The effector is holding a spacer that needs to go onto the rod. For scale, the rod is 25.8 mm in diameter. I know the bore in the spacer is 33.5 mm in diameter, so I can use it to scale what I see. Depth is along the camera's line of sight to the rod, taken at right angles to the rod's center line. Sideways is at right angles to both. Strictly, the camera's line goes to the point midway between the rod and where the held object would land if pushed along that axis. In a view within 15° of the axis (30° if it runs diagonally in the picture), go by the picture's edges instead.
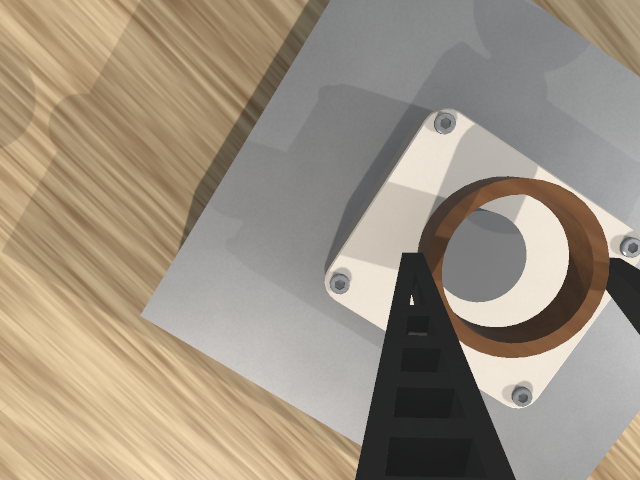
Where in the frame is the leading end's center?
x=499, y=260
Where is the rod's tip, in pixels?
x=480, y=257
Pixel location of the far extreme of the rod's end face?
x=518, y=279
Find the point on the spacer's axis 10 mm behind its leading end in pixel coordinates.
x=515, y=269
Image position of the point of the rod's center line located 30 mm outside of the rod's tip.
x=522, y=282
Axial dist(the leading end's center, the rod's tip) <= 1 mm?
No
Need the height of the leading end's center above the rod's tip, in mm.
18.1
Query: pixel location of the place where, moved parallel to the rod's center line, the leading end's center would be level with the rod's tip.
x=477, y=247
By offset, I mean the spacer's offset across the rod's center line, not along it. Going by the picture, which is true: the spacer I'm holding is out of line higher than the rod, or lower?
higher
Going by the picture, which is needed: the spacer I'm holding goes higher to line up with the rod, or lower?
lower
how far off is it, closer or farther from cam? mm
closer, 2.1 mm
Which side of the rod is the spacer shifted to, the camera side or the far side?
The camera side, 2.1 mm.
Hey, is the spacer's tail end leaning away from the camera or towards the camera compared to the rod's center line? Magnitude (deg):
0°
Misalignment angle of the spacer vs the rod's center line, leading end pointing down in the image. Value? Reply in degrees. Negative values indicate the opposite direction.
0
